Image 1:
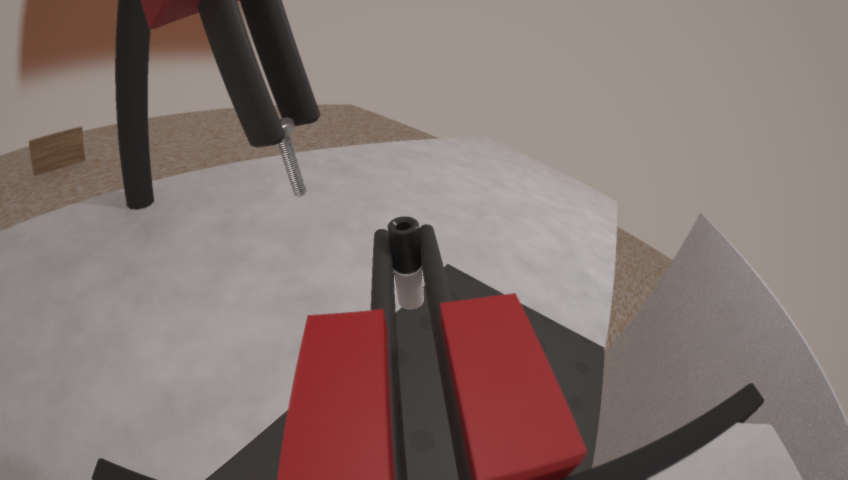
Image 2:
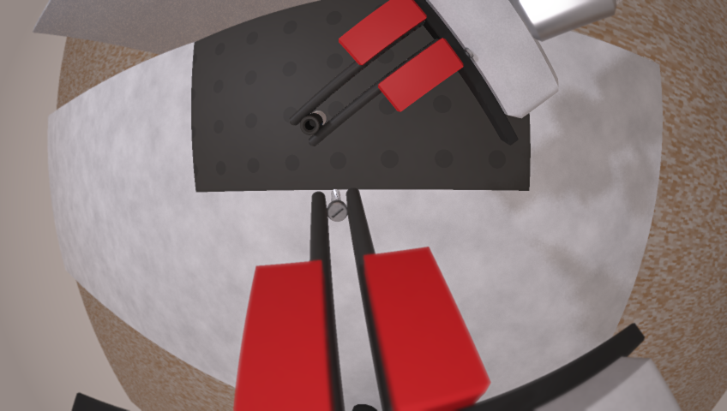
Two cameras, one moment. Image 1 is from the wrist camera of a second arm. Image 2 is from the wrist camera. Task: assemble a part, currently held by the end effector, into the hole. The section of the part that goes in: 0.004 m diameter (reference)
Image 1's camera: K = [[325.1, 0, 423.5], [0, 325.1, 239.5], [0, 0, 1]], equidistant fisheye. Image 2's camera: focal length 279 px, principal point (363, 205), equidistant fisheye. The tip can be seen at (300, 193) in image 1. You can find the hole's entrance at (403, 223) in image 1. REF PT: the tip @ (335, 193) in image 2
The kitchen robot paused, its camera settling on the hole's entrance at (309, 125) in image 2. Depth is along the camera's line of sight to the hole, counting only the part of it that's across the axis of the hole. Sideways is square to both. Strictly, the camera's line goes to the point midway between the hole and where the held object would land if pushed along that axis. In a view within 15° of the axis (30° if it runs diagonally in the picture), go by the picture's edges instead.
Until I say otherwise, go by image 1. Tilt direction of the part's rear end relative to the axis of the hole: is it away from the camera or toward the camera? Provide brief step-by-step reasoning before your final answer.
If it were straight, the part would be seen about 65° from end-on
It's seen about 60° from end-on
Its rear end leans 65 - 60 = 5° toward the camera, so its tip points away from the camera
Answer: toward

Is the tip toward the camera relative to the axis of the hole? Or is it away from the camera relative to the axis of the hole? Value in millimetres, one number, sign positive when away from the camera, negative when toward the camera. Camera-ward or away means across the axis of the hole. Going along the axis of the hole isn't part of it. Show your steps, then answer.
Tip at (300, 193), hole at (403, 223)
Gap along the axis ≈ 8.3 mm
Pushed straight in, it lands at (307, 216)
Its miss has a component of 26.8 px away from the camera
Scale that way ≈ 1.79 px/mm
Offset = 26.8 / 1.79 = 15.0 mm
Answer: 15.0
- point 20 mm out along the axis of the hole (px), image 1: (396, 156)
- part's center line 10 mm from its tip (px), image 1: (291, 164)
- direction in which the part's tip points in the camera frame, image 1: [0.06, 0.73, 0.68]
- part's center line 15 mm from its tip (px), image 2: (336, 205)
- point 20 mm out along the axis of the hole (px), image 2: (301, 132)
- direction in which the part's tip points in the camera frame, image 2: [-0.13, -0.35, 0.93]
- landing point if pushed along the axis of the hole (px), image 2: (336, 186)

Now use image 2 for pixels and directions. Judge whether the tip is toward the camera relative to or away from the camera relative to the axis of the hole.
away

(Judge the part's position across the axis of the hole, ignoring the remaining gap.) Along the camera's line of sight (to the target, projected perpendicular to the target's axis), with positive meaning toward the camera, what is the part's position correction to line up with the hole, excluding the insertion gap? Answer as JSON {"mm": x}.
{"mm": 21.0}

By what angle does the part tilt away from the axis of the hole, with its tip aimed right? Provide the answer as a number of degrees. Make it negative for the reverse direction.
-4
